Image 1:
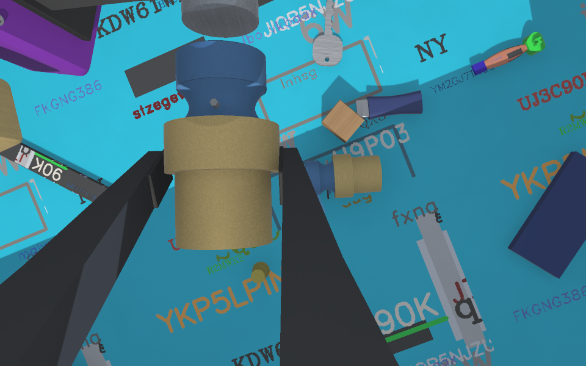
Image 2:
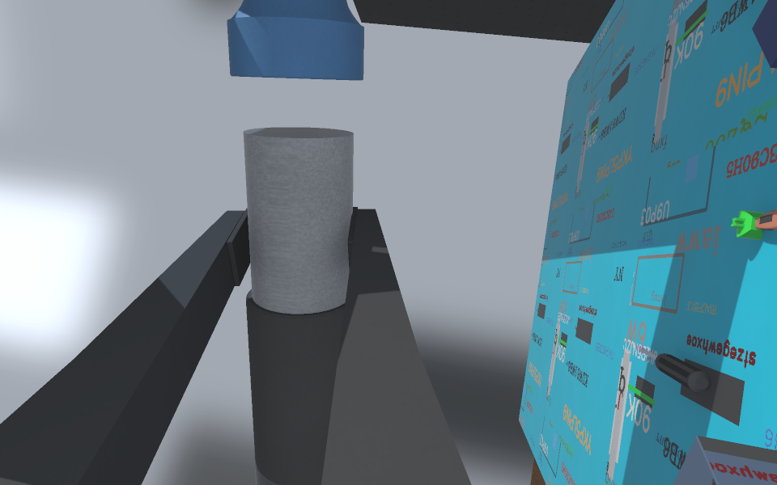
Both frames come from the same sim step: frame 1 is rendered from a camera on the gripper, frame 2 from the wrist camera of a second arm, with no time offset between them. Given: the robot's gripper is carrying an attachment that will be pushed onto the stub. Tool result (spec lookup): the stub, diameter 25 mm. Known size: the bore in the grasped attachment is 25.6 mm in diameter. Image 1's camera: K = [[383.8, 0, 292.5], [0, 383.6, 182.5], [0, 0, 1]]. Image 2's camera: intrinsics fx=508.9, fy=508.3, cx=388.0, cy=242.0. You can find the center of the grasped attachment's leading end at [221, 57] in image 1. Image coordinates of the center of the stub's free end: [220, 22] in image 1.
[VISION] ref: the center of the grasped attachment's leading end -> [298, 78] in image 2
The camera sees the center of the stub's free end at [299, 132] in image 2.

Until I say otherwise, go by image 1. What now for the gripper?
It's lined up and straight, so slide it straight on.
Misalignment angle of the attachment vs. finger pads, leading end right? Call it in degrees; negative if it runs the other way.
0
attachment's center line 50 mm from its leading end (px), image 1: [224, 209]
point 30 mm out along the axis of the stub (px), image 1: [222, 112]
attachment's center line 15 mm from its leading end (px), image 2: [296, 5]
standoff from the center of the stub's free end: 11.8 mm
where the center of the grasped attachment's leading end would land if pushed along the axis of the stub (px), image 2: [299, 132]
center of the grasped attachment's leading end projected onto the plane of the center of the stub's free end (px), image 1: [220, 22]
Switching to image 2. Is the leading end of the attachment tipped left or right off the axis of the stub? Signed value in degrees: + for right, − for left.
0
